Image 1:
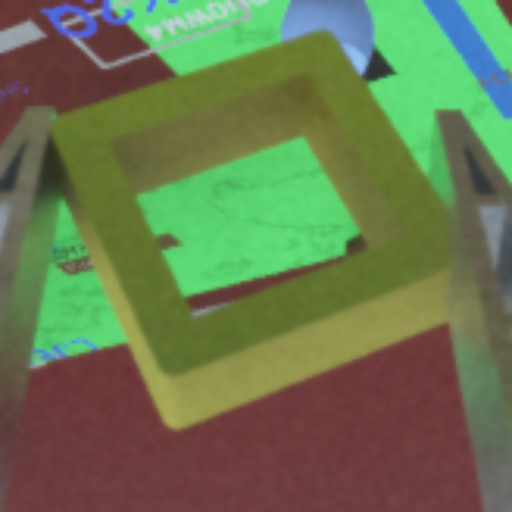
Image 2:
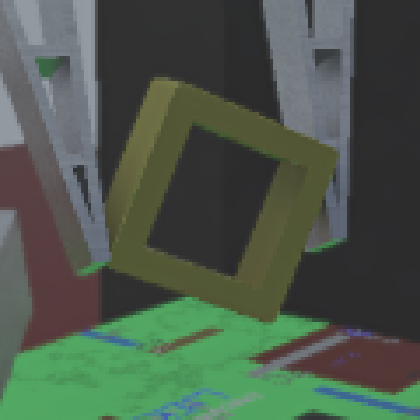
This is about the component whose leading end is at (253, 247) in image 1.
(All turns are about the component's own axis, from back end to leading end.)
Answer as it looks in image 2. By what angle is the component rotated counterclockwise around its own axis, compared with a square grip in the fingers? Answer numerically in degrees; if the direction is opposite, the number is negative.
-24
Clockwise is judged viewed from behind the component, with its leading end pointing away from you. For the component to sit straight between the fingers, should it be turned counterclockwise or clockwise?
Clockwise
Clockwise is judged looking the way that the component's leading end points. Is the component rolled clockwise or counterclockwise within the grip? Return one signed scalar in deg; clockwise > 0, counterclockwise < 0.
-24
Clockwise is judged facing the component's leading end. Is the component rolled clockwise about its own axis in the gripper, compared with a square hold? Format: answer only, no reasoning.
Yes
